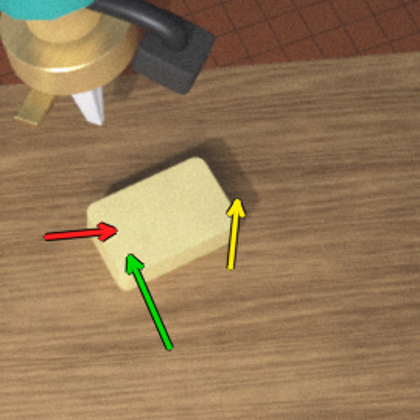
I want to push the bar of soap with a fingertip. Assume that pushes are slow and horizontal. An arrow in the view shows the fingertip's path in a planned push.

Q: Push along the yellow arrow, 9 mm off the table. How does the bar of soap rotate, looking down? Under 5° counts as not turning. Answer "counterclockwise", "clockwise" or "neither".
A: counterclockwise
